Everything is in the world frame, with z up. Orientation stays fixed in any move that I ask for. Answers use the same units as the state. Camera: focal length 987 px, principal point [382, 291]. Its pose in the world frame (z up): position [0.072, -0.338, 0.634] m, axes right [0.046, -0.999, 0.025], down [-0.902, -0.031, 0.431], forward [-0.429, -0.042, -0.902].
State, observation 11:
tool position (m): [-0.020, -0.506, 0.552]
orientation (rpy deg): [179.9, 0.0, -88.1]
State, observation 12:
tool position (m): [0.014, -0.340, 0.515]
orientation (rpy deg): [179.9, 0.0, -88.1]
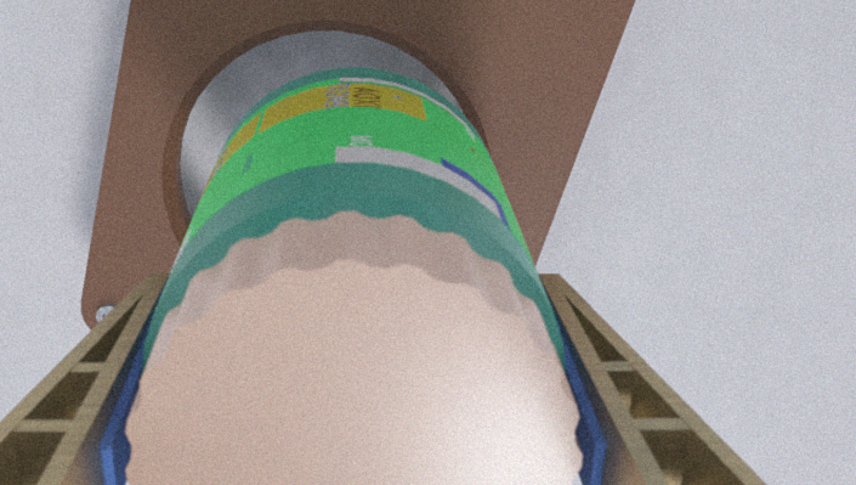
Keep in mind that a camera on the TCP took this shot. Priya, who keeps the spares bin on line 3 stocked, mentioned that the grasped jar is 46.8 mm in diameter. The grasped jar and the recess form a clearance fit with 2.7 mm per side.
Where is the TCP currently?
[0.014, -0.340, 0.515]

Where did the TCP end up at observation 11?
[-0.020, -0.506, 0.552]

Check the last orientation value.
[179.9, 0.0, -88.1]

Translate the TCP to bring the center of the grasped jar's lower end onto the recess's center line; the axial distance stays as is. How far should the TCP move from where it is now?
[0.000, 0.005, 0.000]
